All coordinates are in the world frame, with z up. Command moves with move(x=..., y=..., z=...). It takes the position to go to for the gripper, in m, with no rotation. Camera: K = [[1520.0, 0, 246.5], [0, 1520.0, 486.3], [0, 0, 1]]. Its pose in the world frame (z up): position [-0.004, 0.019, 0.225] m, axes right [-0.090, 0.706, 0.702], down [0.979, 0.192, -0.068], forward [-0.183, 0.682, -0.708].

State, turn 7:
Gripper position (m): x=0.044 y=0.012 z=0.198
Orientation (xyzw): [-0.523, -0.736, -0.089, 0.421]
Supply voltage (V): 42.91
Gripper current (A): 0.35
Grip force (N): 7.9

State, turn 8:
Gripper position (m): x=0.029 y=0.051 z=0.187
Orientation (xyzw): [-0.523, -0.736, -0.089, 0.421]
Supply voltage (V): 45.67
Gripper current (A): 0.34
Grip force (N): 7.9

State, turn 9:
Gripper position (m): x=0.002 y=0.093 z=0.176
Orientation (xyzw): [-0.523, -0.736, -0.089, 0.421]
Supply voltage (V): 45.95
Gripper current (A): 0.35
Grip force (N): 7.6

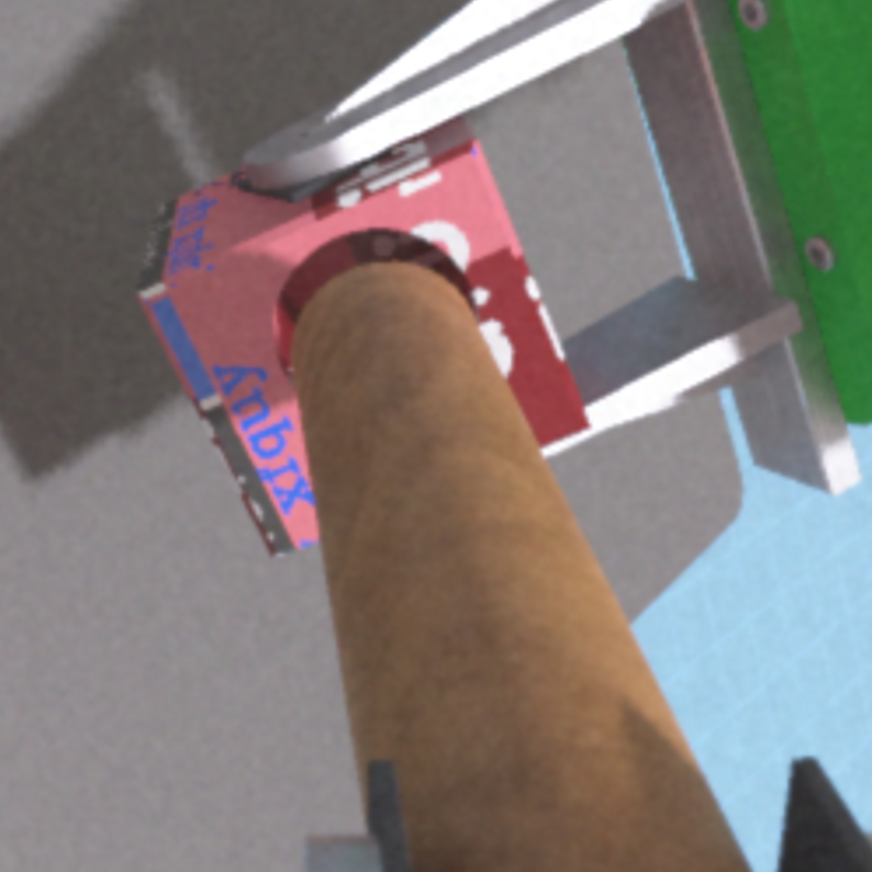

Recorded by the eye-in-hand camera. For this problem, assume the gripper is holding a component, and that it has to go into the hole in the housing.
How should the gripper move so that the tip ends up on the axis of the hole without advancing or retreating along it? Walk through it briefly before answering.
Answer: Now at x=0.002 y=0.093 z=0.176
Move by x=0.003 y=0.002 z=-0.001
x: 0.002 + 0.003 = 0.005
y: 0.093 + 0.002 = 0.095
z: 0.176 - 0.001 = 0.175
=> move(x=0.005, y=0.095, z=0.175)

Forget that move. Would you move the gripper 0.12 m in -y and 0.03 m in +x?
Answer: move(x=0.032, y=-0.027, z=0.176)
